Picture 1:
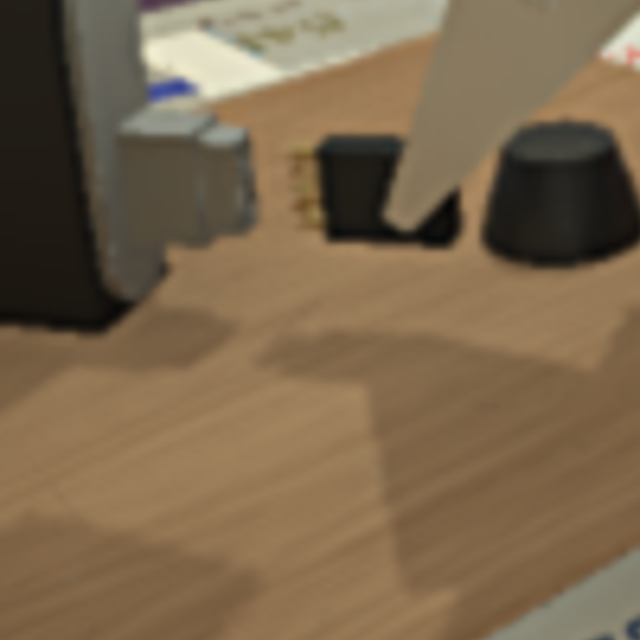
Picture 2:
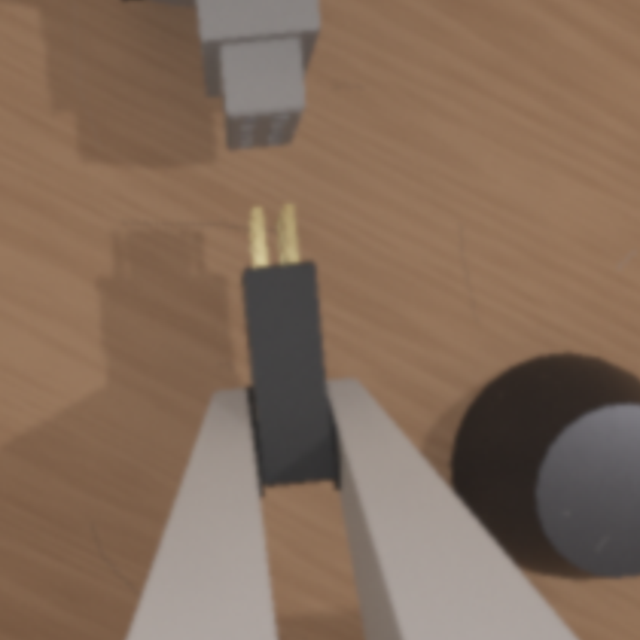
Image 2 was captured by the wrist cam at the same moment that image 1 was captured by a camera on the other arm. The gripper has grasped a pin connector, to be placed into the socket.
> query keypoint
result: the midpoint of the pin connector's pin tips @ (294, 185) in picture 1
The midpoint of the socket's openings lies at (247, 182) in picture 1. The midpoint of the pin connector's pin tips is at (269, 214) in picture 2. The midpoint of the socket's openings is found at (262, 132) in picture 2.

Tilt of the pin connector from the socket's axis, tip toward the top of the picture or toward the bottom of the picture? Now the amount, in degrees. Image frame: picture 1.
0°
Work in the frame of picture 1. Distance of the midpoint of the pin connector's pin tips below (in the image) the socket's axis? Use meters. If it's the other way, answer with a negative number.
0.000
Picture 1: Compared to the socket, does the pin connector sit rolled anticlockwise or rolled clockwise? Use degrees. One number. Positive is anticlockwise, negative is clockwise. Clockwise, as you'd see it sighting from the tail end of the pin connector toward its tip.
0
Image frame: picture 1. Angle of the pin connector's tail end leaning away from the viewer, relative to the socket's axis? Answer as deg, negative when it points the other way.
0
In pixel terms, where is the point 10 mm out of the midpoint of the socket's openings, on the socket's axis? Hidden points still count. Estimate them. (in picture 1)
(296, 185)
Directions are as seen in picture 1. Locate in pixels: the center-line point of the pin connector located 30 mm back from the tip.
(447, 193)
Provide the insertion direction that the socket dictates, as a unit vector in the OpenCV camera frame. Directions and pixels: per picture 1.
[-0.97, 0.00, 0.24]
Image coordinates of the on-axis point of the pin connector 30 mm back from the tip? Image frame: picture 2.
(292, 460)
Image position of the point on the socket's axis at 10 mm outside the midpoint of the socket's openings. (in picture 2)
(270, 217)
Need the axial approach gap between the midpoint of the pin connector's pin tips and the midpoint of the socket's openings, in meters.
0.010 m
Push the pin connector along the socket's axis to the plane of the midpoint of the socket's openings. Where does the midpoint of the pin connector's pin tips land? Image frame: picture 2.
(262, 132)
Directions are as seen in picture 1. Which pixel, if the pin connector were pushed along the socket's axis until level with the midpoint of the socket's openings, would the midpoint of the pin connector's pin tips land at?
(247, 183)
